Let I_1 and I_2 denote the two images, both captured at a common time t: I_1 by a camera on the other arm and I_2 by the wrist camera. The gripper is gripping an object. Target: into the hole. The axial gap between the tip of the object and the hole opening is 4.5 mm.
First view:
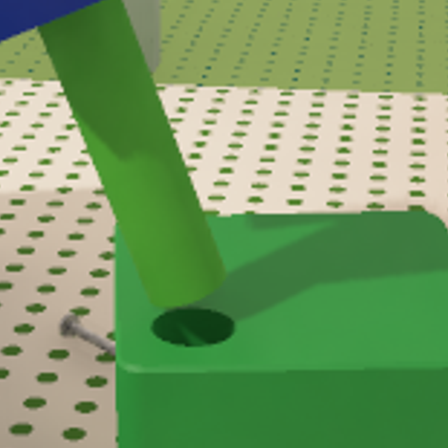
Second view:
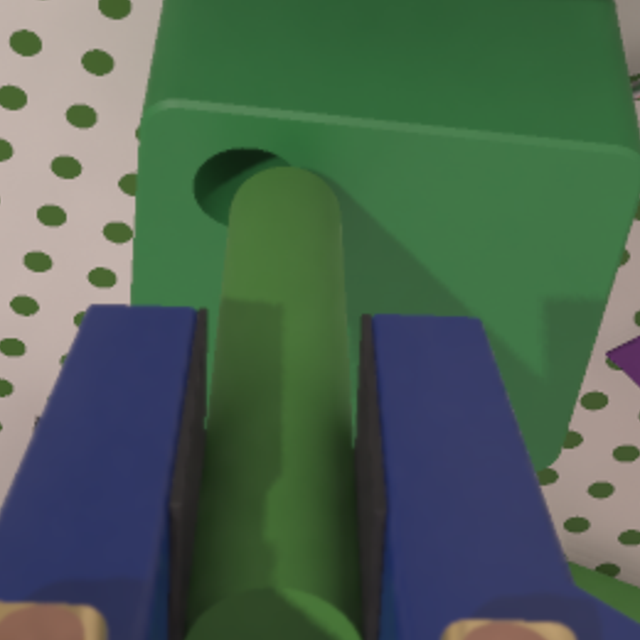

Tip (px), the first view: [187, 285]
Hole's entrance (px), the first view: [193, 326]
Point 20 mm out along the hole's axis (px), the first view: [193, 194]
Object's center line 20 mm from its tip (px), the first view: [138, 161]
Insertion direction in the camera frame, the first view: [0.03, 0.92, 0.39]
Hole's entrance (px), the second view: [248, 189]
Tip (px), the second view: [285, 218]
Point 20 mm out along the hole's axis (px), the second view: [234, 326]
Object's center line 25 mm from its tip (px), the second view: [282, 328]
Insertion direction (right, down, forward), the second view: [0.05, -0.61, 0.79]
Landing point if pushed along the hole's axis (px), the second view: [287, 190]
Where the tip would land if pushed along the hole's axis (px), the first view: [187, 313]
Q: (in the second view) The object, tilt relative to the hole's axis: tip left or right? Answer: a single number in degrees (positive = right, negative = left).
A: -1
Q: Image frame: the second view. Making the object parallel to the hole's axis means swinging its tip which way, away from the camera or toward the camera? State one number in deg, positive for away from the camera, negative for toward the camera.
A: -20
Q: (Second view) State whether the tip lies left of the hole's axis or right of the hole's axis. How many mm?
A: 4.2 mm right
